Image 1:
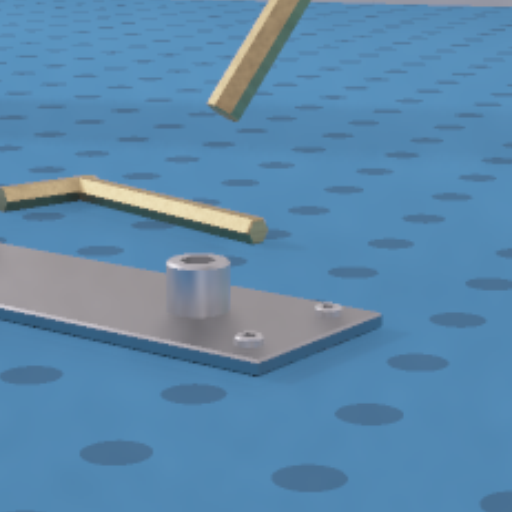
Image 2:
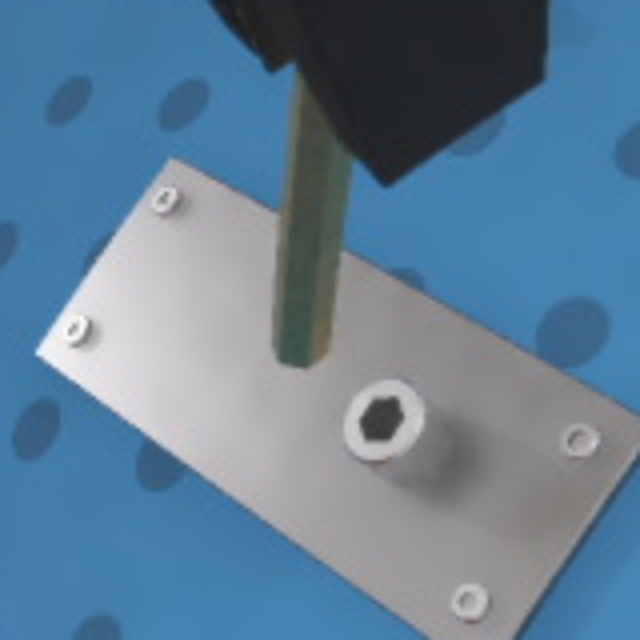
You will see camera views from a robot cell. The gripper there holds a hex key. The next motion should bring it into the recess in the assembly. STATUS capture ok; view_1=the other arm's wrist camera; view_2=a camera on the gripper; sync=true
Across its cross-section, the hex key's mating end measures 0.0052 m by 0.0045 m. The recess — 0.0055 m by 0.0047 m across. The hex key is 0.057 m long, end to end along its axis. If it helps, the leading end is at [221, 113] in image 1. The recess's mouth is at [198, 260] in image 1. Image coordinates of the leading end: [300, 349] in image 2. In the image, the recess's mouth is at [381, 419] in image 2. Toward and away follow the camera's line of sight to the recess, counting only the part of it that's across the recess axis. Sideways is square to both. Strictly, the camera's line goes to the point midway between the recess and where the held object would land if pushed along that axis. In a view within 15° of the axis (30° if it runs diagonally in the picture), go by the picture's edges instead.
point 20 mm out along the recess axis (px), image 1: [197, 122]
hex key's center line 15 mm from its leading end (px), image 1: [275, 24]
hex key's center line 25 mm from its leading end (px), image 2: [322, 126]
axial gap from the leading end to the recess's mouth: 22 mm
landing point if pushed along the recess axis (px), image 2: [411, 437]
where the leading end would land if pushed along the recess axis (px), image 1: [222, 264]
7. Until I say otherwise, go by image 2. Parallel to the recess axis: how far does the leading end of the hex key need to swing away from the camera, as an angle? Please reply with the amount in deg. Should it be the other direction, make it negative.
-15
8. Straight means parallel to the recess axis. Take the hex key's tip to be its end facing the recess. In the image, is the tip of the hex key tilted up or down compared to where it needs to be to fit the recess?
down
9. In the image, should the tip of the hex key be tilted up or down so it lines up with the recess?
up
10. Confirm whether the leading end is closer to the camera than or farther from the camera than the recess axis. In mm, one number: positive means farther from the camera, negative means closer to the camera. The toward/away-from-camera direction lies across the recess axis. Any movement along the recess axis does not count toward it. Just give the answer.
-4
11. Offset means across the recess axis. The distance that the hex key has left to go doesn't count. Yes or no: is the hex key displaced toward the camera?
Yes
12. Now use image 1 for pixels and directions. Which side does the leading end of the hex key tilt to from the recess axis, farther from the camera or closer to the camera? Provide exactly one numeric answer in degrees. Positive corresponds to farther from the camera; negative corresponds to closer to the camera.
-16
